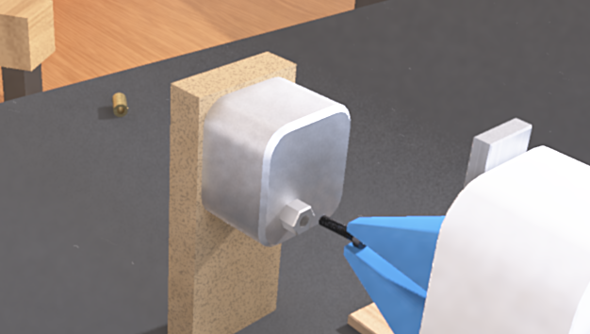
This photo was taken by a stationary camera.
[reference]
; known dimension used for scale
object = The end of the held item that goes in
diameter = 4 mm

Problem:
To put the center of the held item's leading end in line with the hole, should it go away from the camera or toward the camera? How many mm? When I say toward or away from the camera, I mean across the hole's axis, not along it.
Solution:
Away, 2.8 mm
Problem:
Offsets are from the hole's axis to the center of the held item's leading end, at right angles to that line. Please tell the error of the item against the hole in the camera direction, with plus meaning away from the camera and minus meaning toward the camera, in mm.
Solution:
-2.8 mm
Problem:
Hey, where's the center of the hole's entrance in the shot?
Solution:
(304, 221)
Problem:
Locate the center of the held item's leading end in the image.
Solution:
(321, 219)
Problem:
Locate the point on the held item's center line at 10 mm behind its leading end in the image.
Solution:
(345, 231)
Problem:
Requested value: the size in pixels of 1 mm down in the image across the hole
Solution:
2.9
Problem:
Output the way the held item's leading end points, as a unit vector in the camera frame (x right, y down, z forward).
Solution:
[-0.73, -0.36, 0.58]
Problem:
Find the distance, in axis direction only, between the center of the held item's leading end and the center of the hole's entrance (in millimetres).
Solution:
7.6 mm
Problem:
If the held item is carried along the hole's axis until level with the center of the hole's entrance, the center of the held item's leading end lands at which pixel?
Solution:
(305, 210)
